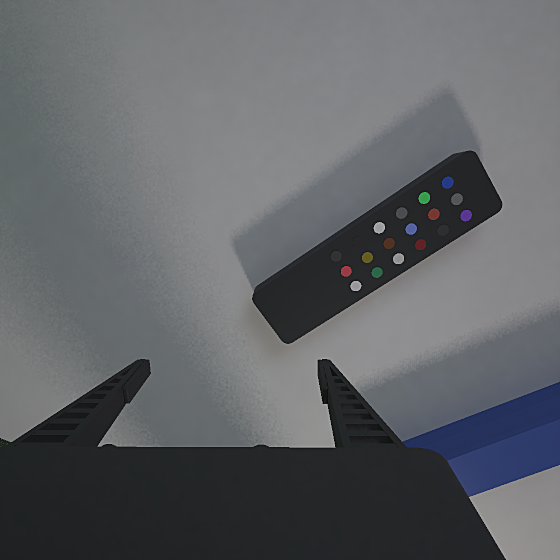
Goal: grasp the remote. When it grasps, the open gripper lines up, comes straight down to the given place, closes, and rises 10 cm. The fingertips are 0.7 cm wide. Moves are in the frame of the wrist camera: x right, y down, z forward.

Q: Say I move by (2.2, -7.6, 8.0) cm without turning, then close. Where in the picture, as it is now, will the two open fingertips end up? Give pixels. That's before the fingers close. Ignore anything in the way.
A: (226, 222) and (337, 222)

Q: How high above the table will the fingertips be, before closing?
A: 0.5 cm

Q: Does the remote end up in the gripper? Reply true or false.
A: false

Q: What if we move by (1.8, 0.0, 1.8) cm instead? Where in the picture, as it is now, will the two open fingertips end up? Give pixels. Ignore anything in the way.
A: (200, 357) and (350, 357)

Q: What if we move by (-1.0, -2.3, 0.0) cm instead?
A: (128, 312) and (295, 312)

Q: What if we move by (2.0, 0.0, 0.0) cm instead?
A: (195, 366) and (362, 366)

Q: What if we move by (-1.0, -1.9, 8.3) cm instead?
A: (180, 308) and (289, 308)

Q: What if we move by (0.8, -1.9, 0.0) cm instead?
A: (167, 323) and (334, 323)

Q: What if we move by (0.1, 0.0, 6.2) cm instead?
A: (188, 342) and (308, 342)

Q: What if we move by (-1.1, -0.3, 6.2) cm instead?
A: (169, 336) and (289, 336)

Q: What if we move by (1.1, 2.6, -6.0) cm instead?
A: (111, 517) and (382, 519)
